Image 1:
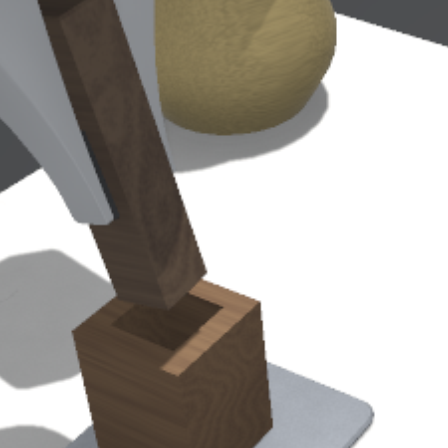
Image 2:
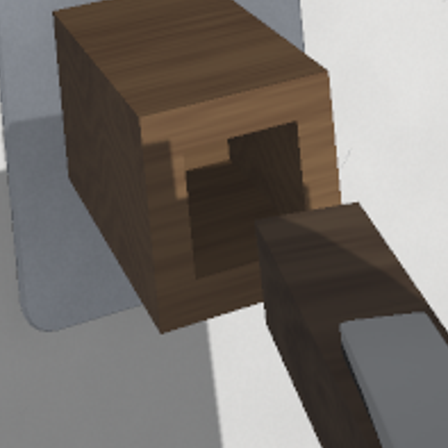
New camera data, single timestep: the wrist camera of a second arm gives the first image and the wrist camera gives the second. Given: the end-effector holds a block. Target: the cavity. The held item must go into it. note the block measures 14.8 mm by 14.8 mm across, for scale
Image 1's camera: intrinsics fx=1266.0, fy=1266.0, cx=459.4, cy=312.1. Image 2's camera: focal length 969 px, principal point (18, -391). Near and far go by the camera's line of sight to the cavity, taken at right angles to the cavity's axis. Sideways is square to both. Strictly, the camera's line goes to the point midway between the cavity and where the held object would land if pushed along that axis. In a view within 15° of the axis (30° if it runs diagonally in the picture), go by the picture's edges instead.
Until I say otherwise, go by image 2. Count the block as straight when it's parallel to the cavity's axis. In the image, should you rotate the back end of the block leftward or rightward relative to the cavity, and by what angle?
Rightward, 10°
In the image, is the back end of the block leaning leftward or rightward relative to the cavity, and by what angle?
Leftward, 10°
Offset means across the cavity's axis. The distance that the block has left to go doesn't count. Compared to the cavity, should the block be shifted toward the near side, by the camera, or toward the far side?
Toward the near side, 4.2 mm.
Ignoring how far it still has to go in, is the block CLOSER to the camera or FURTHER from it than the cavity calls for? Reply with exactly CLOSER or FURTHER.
FURTHER
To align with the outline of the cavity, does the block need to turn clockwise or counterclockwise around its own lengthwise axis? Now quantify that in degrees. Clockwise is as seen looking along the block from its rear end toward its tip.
2 deg clockwise
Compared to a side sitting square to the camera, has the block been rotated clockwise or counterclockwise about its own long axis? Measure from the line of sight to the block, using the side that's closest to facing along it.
clockwise
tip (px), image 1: (164, 288)
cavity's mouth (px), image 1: (167, 315)
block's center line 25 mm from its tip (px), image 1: (129, 196)
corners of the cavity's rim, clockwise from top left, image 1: (110, 325), (161, 282), (223, 307), (173, 351)
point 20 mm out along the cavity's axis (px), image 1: (156, 247)
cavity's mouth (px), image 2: (247, 198)
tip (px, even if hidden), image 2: (310, 259)
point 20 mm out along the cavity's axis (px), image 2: (323, 284)
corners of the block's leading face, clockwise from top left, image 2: (258, 220), (352, 203), (362, 297), (268, 315)
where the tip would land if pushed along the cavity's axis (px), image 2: (268, 212)
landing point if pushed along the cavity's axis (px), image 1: (170, 326)
